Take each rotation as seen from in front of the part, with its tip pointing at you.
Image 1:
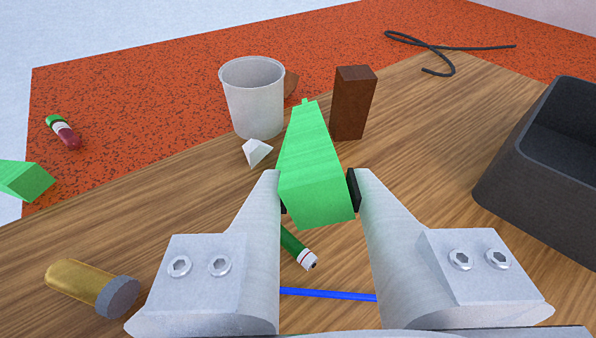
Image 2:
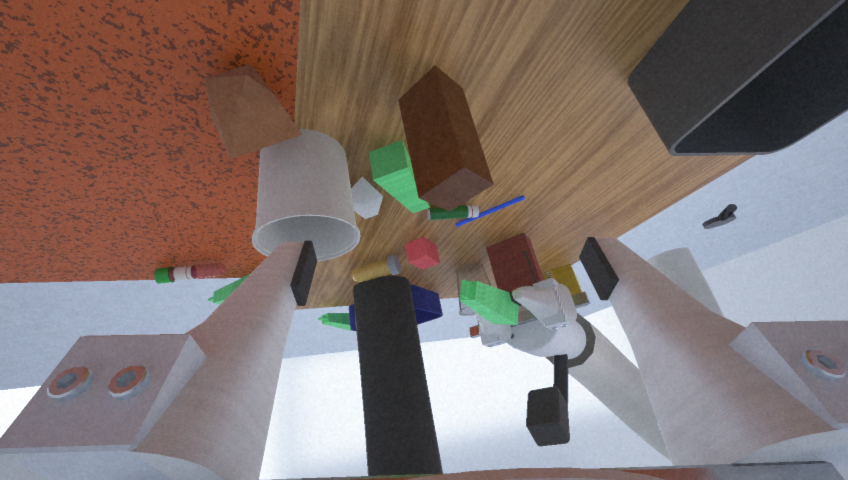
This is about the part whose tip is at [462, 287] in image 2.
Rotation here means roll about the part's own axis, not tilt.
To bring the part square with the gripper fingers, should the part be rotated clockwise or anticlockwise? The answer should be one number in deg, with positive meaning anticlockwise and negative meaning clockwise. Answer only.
18.2
